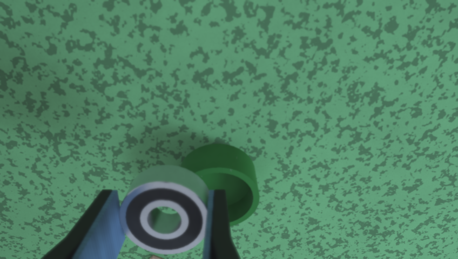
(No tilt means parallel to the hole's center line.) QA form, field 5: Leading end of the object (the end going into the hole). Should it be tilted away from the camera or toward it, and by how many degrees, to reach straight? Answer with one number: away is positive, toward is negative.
-9°
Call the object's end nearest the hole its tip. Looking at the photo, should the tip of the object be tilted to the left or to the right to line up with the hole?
To the left.
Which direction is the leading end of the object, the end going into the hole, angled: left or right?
right
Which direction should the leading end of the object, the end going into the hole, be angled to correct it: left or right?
left
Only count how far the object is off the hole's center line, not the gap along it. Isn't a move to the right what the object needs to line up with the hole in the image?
Yes
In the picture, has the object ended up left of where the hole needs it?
Yes
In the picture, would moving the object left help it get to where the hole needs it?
No
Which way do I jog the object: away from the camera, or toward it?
away
